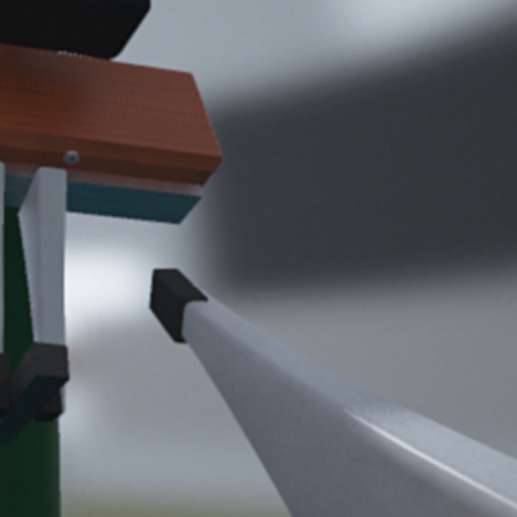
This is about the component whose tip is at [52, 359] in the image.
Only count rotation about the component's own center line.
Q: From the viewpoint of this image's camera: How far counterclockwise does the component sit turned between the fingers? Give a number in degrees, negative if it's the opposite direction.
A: -2
